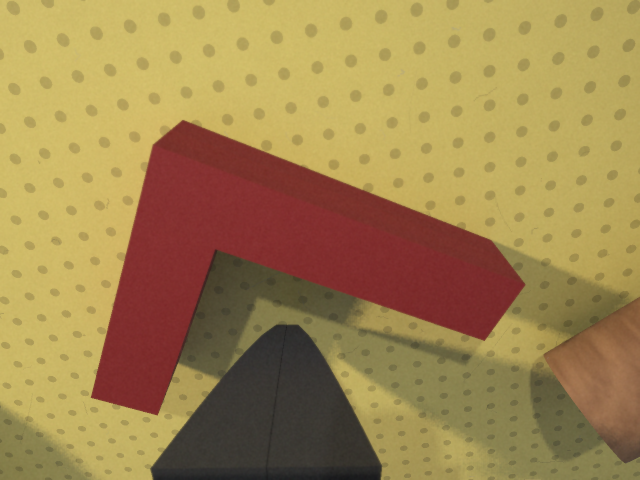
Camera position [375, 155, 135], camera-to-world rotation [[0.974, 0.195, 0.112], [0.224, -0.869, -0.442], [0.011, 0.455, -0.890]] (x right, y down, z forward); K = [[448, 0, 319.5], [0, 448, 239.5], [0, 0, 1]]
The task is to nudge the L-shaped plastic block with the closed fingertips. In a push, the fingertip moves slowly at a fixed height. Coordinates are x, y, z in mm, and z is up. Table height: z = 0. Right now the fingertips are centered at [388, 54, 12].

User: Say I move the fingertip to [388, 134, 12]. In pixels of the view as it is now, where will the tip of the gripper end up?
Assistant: [346, 109]

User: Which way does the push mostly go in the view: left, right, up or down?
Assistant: up

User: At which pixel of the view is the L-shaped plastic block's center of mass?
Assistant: [264, 261]

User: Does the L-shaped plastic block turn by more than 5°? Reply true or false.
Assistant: true

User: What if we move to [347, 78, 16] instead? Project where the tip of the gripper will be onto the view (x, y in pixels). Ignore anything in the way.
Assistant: [171, 266]

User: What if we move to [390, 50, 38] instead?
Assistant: [287, 407]

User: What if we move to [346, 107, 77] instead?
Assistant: [66, 305]
